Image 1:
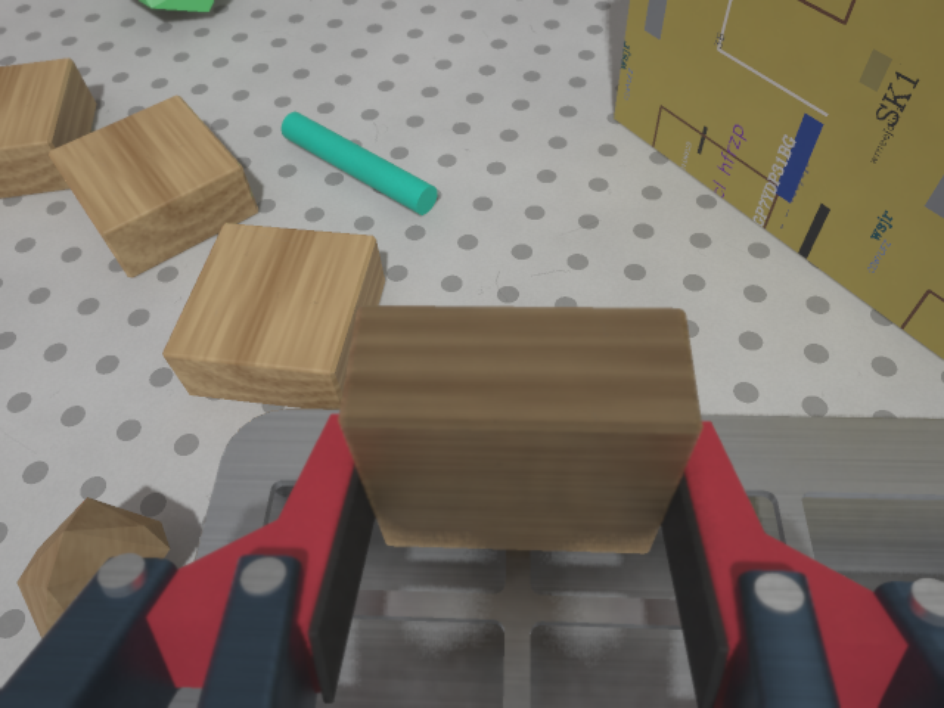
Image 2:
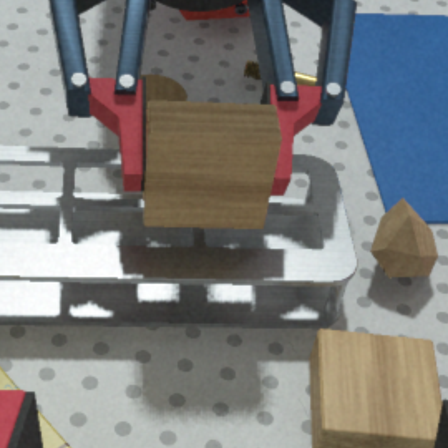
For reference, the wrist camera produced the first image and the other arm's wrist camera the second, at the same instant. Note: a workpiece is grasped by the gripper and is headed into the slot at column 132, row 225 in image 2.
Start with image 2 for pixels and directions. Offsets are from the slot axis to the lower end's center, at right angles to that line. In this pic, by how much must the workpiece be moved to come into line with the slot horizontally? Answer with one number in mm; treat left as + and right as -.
+22.9 mm
